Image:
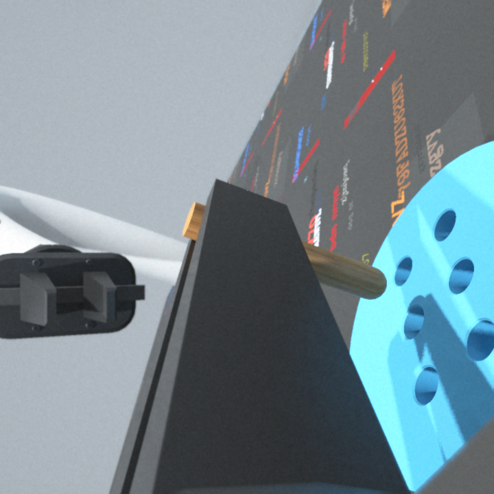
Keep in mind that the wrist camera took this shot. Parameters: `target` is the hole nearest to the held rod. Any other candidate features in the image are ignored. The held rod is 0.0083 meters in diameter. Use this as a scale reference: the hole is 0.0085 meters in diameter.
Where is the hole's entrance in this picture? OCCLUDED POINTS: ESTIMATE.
[412, 322]
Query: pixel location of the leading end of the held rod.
[384, 288]
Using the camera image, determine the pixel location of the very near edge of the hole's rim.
[421, 325]
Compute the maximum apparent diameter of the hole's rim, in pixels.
34 px
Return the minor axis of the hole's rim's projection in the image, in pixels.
18 px
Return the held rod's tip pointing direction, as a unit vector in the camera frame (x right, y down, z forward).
[0.92, 0.32, 0.22]
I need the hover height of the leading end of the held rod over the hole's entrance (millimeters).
10 mm
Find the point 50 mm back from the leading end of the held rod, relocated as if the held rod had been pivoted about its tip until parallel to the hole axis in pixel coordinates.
[196, 217]
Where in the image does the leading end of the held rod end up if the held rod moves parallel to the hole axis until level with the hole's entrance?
[416, 300]
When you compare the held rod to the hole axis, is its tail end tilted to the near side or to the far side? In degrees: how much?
Near side, 1°
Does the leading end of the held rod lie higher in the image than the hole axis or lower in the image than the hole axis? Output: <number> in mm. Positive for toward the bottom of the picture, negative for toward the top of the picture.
-6
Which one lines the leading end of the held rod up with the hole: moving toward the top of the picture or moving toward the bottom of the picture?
Down
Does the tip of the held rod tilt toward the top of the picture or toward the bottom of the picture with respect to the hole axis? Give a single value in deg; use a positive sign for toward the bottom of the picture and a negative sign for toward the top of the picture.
-1
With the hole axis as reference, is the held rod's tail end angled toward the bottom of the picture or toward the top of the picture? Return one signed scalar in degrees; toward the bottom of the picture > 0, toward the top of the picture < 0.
1
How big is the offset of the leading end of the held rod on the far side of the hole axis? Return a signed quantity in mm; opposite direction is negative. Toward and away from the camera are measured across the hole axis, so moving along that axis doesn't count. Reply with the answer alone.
1
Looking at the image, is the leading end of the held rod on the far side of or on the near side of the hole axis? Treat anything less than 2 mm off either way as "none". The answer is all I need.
none
